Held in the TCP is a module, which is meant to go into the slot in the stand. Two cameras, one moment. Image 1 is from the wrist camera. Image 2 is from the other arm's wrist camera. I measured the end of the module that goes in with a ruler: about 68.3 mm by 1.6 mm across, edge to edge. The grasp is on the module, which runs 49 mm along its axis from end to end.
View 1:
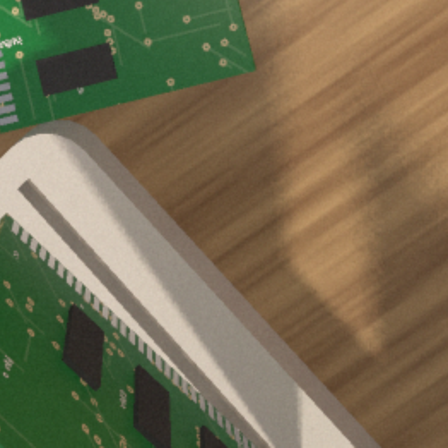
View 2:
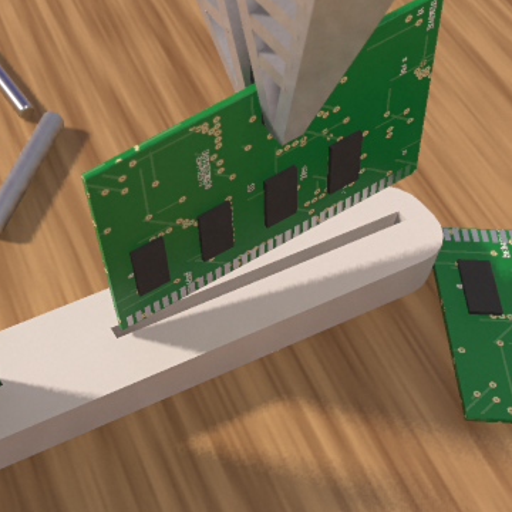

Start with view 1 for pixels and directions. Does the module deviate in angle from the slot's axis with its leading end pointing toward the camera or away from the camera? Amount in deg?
toward, 5°
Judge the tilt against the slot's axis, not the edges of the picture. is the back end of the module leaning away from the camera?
yes
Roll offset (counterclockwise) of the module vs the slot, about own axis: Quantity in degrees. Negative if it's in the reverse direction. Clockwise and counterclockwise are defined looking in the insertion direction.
1
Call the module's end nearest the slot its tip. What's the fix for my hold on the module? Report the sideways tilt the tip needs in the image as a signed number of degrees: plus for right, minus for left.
9°
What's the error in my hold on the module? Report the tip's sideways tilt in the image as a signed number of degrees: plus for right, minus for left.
-9°
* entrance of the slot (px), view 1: (160, 336)
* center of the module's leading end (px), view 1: (154, 356)
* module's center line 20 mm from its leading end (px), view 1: (155, 436)
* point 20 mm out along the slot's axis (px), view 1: (145, 392)
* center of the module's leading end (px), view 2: (269, 247)
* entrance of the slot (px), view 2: (263, 272)
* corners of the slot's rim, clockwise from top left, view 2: (111, 327), (397, 211), (406, 220), (117, 338)
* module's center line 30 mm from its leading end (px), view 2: (267, 153)
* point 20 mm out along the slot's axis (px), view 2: (278, 207)
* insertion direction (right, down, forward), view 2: [0.05, 0.64, 0.77]
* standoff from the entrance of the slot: 7.7 mm
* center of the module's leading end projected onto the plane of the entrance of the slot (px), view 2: (263, 271)
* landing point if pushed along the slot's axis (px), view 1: (159, 336)
